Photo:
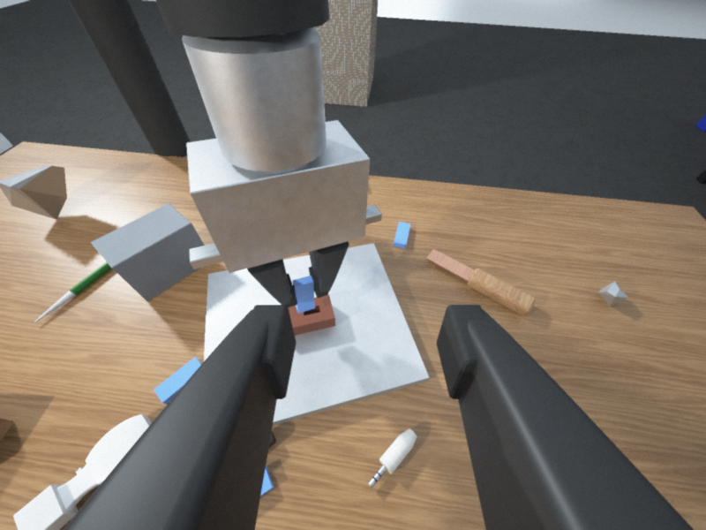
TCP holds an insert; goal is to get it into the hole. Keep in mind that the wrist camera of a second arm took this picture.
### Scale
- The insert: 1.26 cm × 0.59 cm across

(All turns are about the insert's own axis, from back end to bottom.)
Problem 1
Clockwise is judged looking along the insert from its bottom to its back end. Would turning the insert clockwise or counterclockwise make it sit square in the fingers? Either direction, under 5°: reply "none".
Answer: none
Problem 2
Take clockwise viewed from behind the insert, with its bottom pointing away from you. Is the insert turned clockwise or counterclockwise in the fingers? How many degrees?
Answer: 0°
